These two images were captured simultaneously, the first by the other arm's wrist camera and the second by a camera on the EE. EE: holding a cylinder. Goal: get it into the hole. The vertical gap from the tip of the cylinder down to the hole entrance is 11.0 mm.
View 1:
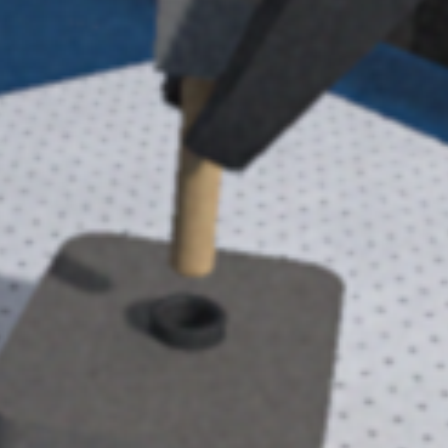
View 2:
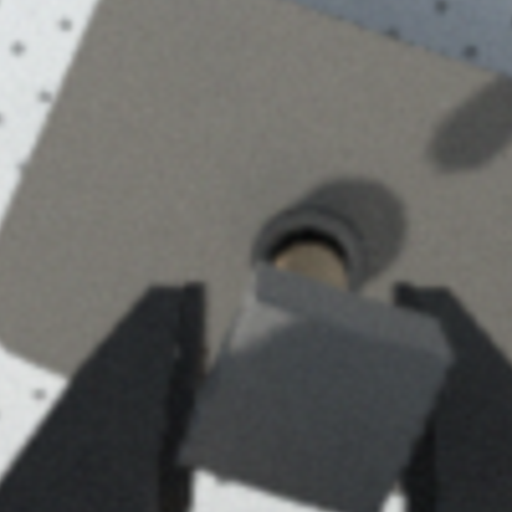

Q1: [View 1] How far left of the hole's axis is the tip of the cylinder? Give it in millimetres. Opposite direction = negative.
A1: 0.6
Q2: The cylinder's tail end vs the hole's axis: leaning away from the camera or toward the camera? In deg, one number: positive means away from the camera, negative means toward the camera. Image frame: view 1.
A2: 0.1
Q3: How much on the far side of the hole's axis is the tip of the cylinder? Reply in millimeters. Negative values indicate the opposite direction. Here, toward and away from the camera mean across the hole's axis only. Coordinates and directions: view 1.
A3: -0.3
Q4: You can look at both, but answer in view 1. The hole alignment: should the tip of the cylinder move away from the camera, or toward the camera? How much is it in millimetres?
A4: Away, 0.3 mm
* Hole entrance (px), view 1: (188, 311)
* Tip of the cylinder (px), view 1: (190, 269)
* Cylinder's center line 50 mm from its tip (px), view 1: (209, 54)
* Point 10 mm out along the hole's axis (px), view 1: (192, 272)
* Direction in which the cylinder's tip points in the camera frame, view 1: [-0.08, 0.90, 0.43]
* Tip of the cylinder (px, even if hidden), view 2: (308, 276)
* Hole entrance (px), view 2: (309, 265)
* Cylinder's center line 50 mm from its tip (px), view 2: (313, 372)
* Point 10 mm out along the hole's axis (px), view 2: (309, 279)
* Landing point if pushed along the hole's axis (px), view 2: (308, 260)
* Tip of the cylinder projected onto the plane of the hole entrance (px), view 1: (186, 312)
